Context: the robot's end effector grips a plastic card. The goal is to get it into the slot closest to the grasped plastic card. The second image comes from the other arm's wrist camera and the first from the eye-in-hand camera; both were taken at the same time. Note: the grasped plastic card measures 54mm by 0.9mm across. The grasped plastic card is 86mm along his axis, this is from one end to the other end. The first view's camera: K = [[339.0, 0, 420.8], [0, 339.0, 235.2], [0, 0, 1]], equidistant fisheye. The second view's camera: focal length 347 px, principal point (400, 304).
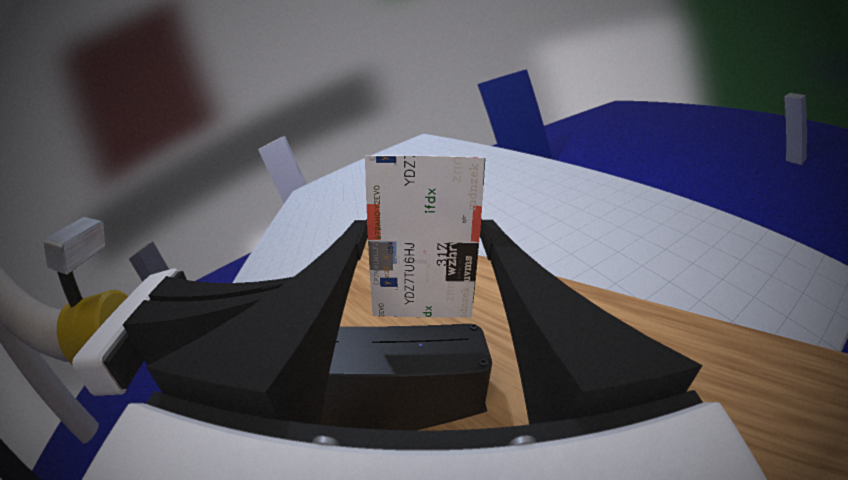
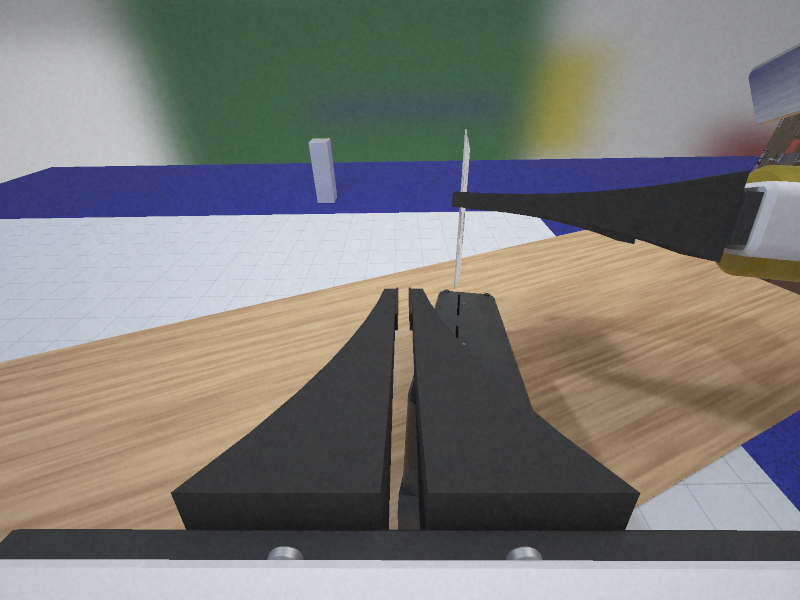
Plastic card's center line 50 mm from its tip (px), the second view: (463, 202)
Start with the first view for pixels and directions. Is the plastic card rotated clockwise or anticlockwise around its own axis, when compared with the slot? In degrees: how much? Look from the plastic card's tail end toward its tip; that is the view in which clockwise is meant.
Clockwise, 3°
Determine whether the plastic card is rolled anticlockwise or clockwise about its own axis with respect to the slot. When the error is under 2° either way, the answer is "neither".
Clockwise
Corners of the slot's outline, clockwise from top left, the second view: (458, 294), (460, 294), (459, 315), (456, 315)
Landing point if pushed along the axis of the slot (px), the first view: (422, 338)
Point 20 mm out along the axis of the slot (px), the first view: (420, 312)
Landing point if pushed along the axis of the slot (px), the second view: (455, 303)
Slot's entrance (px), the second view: (458, 303)
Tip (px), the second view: (457, 280)
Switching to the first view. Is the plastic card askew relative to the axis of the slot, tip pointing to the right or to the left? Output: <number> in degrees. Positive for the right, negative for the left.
-1
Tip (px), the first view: (422, 317)
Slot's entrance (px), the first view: (420, 341)
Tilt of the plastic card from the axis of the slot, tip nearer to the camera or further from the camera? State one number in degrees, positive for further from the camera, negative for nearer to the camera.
-1
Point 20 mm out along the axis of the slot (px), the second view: (461, 274)
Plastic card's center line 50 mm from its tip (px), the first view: (423, 231)
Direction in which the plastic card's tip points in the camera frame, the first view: [-0.01, 0.93, 0.38]
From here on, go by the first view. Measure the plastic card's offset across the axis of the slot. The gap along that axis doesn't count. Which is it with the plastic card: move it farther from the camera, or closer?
Move it closer to the camera, 2.4 mm.
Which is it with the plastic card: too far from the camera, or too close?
Too far from the camera, 2.4 mm.
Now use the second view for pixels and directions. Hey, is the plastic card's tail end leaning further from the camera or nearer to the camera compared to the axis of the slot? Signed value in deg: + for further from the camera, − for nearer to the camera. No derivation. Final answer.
1
